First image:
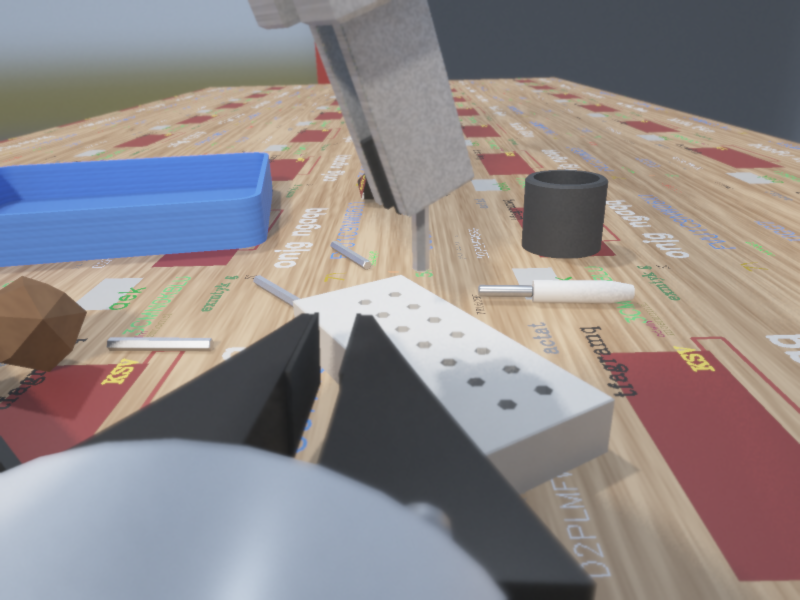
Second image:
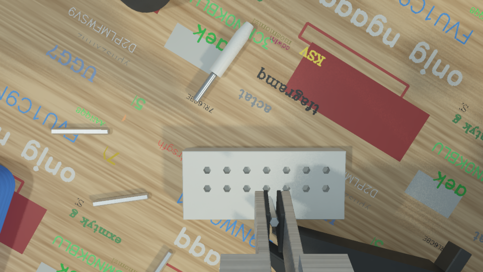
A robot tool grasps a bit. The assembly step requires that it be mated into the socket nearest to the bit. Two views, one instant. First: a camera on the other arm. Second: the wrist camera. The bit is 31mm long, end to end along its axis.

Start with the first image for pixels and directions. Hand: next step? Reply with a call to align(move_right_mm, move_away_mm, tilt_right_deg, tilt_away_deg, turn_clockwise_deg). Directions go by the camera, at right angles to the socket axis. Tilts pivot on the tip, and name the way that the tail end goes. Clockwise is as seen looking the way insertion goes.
align(0.5, -0.3, 0, 0, 0)
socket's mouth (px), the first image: (424,344)
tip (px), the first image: (421,269)
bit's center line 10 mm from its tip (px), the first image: (420,227)
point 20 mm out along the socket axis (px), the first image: (423,267)
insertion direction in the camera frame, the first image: [0.03, 0.91, 0.41]
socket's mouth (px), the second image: (266,188)
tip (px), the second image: (268,199)
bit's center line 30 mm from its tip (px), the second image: (274,221)
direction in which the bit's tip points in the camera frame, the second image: [0.00, -0.09, 1.00]
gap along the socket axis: 19.4 mm
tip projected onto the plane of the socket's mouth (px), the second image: (265,189)
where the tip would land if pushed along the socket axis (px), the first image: (422,344)
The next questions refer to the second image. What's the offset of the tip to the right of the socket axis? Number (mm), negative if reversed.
-0.5
